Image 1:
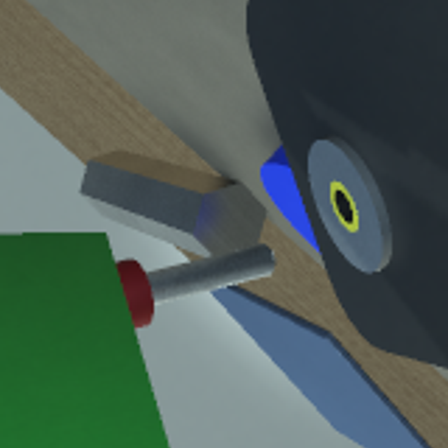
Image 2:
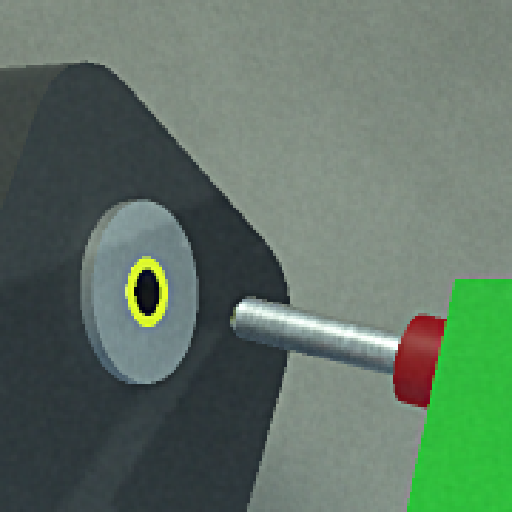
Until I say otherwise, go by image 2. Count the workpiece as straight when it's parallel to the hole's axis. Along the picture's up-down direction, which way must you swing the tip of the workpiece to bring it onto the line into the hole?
Downward
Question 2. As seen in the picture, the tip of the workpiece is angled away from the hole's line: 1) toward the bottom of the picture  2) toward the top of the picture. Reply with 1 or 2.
2
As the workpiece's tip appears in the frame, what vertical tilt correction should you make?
Tip tilted down
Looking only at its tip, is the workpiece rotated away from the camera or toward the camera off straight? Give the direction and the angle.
Toward the camera, 3°
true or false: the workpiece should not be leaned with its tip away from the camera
false
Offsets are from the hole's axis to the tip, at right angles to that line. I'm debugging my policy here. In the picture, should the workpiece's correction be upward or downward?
Upward
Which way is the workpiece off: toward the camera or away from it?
Toward the camera, 3.3 mm.
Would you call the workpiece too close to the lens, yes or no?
Yes
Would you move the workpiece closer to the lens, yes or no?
No
